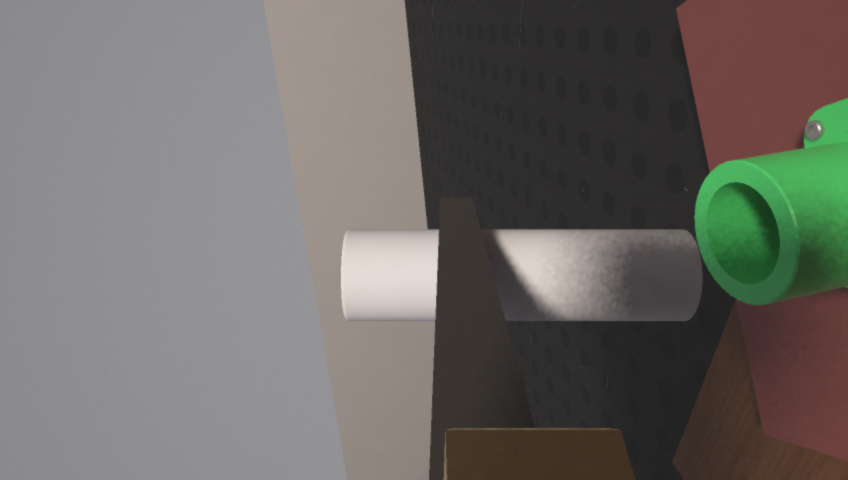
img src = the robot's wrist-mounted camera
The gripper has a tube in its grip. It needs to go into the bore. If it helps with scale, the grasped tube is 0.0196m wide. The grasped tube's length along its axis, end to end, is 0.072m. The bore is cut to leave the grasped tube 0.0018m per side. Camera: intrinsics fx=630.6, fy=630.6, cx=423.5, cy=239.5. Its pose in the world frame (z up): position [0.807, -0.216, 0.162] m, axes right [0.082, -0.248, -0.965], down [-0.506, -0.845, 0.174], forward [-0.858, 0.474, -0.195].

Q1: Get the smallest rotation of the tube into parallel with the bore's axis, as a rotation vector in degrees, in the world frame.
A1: [14, 5, 0]
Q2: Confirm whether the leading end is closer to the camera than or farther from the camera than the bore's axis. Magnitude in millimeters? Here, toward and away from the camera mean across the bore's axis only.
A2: 2 mm closer
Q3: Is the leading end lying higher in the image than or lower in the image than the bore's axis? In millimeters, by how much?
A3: 6 mm lower
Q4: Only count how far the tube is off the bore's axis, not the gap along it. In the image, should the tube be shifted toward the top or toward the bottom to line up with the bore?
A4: Toward the top
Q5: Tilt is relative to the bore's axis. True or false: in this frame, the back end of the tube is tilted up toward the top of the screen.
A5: True
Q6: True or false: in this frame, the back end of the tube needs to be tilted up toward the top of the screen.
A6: False
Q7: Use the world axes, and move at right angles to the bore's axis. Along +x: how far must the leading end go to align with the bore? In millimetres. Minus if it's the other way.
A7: +1
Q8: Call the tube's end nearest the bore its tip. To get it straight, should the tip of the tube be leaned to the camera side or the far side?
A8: Lean it 10° to the far side.
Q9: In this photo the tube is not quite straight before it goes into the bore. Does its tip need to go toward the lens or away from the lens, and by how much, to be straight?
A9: Away from the lens, 10°
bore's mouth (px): [740, 233]
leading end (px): [682, 275]
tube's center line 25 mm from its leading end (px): [565, 275]
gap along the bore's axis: 18 mm
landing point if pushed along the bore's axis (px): [752, 260]
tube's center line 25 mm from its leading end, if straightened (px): [575, 297]
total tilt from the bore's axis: 15°
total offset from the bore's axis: 7 mm
